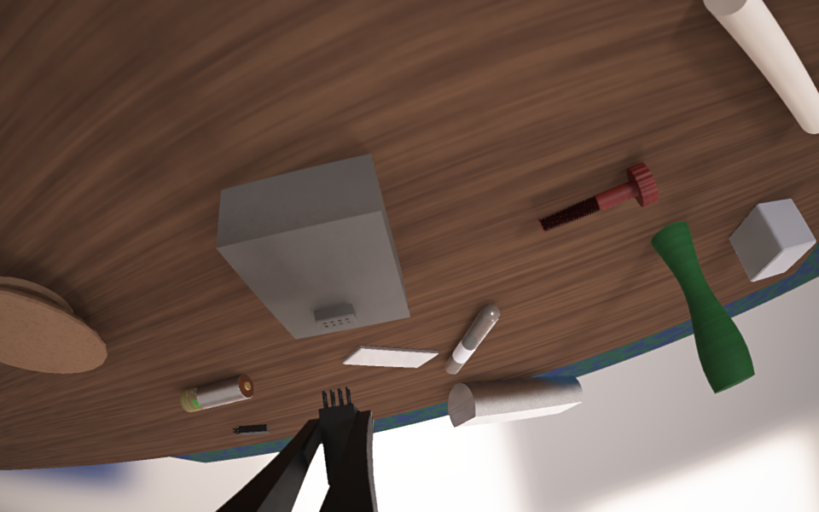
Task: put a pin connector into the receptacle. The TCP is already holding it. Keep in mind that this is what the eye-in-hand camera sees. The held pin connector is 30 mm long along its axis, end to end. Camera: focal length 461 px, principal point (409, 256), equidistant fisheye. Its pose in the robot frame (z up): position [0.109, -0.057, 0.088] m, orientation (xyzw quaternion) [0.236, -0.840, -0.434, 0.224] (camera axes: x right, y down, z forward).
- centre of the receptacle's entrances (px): (336, 323)
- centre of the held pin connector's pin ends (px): (335, 390)
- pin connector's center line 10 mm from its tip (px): (339, 420)
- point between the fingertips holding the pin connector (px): (342, 420)
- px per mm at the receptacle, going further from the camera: 1.3
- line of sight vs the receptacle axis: 65°
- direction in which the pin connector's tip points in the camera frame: [-0.17, -0.83, 0.52]
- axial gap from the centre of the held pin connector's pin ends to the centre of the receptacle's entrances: 22.5 mm
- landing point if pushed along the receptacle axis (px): (328, 326)
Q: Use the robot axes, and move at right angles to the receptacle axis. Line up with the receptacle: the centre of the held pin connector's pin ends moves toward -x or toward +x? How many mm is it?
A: 1.4 mm -x
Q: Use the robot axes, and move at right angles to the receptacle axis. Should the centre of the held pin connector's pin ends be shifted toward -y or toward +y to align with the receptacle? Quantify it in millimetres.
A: 3.0 mm -y
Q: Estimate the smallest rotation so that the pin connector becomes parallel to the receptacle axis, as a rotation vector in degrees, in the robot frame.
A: [0, 0, 0]
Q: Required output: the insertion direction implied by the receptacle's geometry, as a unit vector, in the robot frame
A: [0.00, 0.00, -1.00]
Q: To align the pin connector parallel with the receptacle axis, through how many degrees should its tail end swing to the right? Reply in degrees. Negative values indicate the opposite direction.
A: 0
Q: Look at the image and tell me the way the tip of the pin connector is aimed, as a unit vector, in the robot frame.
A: [0.00, 0.00, -1.00]
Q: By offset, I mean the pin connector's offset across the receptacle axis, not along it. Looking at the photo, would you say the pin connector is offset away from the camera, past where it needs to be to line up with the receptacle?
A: Yes
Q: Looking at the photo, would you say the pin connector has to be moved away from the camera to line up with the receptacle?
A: No
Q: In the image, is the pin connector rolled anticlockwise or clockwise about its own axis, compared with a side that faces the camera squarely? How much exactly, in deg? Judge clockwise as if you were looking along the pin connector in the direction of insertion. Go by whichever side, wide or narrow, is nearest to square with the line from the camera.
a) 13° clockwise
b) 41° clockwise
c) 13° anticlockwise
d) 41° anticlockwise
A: c
